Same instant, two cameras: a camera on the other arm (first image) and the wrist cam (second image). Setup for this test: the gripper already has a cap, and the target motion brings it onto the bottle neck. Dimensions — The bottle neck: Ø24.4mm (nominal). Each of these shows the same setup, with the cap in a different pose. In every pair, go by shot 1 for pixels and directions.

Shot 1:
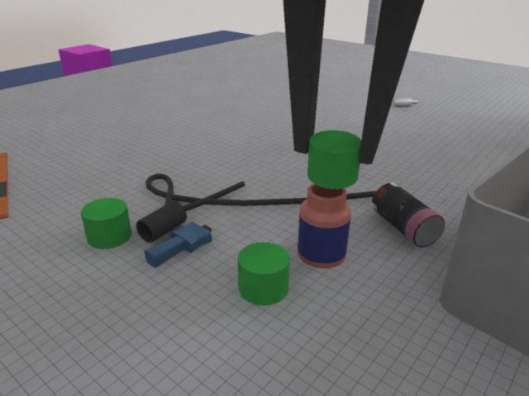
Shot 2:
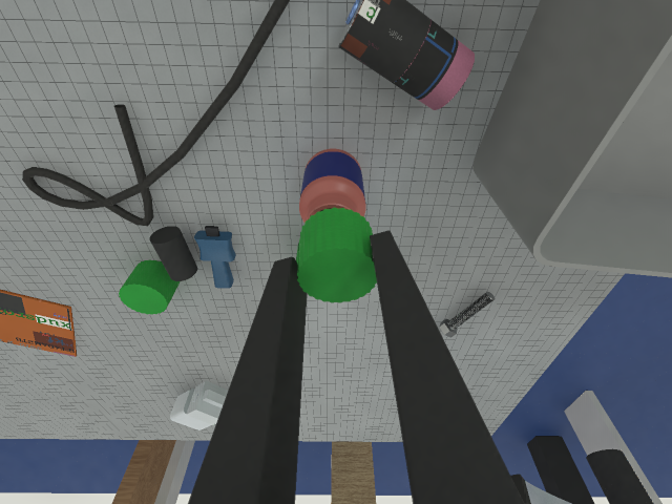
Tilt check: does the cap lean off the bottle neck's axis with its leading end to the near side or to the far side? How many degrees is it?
4° to the far side

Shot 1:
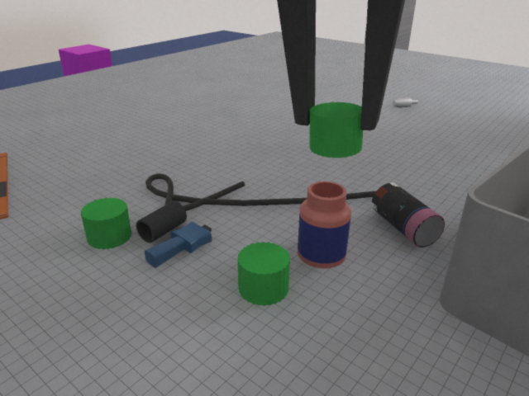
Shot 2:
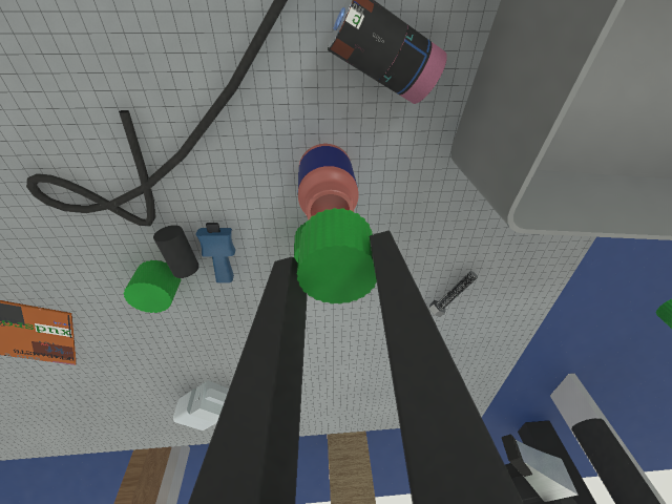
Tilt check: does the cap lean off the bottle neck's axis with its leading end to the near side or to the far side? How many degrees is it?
1° to the near side

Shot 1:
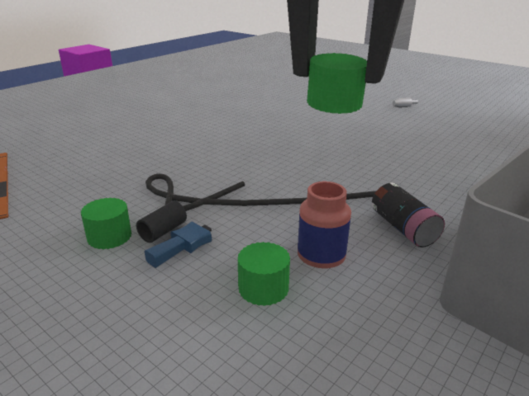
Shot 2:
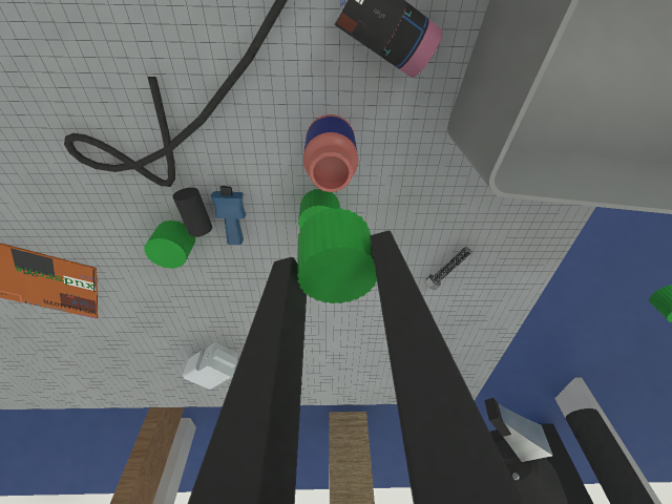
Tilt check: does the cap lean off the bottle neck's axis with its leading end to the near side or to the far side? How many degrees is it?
3° to the far side

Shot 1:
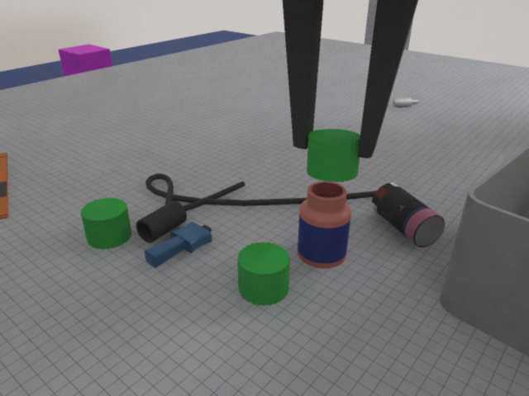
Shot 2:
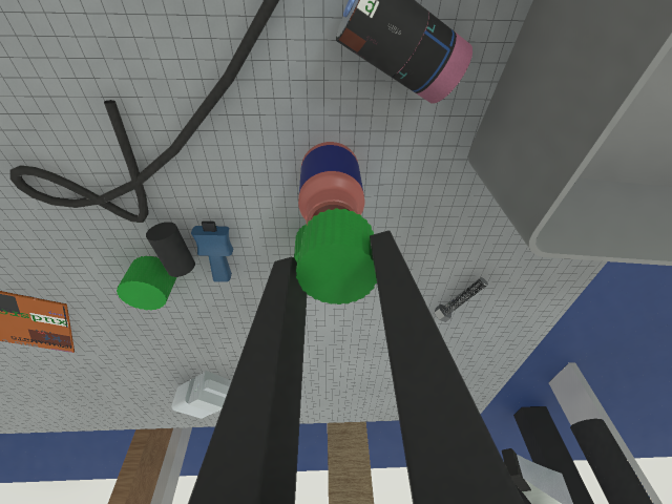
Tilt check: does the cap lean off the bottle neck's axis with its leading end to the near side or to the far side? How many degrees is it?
6° to the near side
